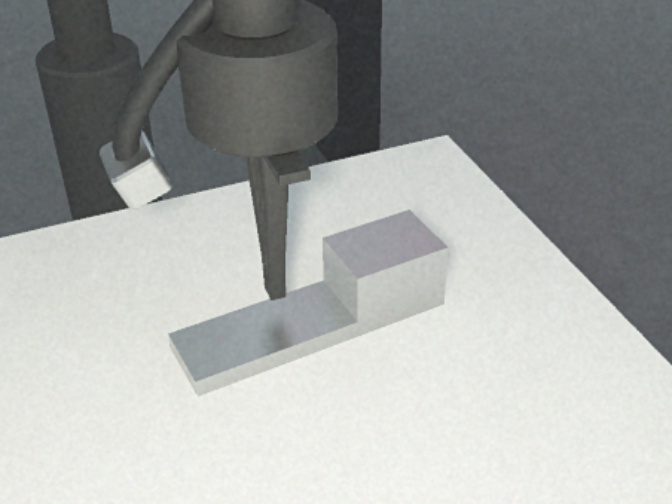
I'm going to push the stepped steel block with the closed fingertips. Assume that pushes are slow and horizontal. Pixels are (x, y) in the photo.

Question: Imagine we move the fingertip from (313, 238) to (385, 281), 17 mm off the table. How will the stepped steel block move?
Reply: It slides, and turns clockwise by about 20° (seen from above).
